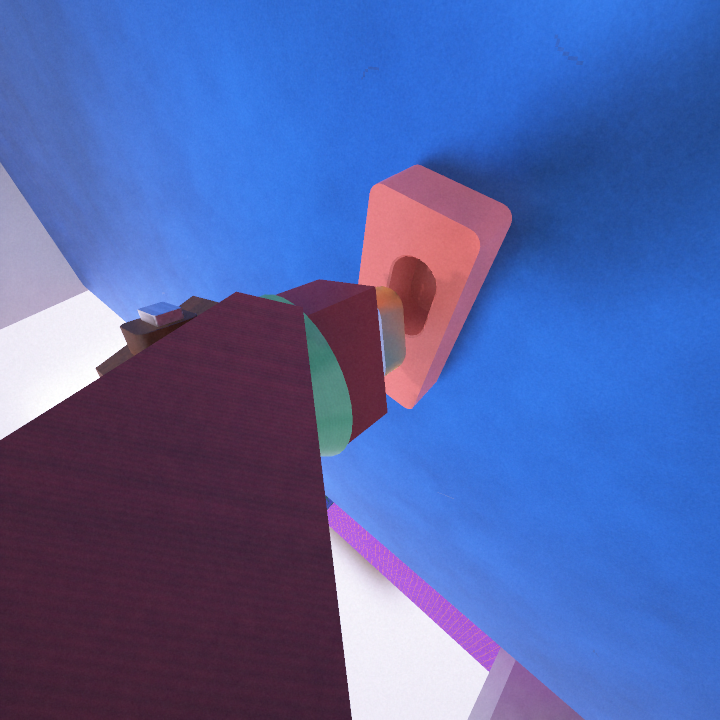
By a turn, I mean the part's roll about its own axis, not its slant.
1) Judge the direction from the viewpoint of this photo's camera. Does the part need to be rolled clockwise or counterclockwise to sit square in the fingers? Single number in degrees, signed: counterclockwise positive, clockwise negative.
-26
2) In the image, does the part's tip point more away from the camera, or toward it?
away
